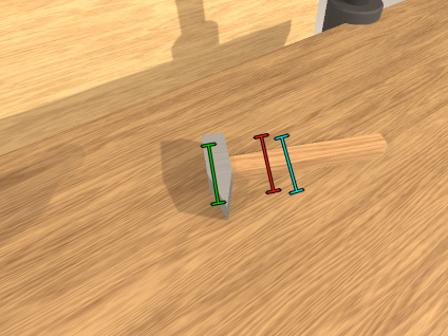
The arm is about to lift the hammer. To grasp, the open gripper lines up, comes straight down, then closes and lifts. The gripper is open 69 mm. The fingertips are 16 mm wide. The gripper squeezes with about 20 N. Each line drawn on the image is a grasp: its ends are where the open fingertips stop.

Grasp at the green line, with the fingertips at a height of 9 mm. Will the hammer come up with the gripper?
No.
